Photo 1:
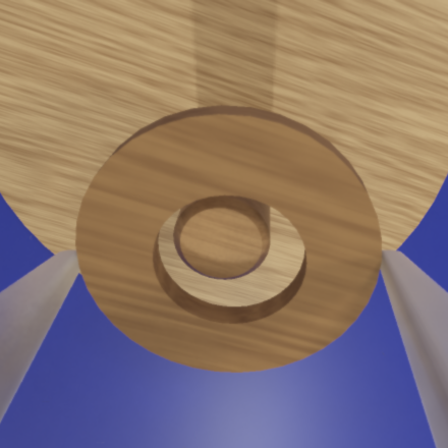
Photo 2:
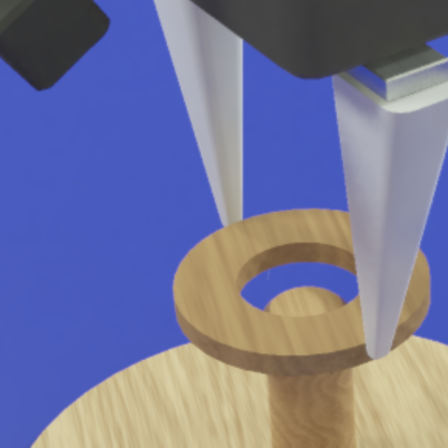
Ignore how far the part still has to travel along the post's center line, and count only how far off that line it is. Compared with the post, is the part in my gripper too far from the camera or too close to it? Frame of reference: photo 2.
It's too far from the camera.
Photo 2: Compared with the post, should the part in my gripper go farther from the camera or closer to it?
It should go closer to the camera.
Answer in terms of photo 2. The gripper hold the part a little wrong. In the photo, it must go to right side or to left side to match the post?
Right side
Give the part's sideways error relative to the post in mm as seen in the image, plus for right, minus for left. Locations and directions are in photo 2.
-0.7 mm
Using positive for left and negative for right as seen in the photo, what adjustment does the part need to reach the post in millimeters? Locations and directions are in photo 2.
-0.7 mm
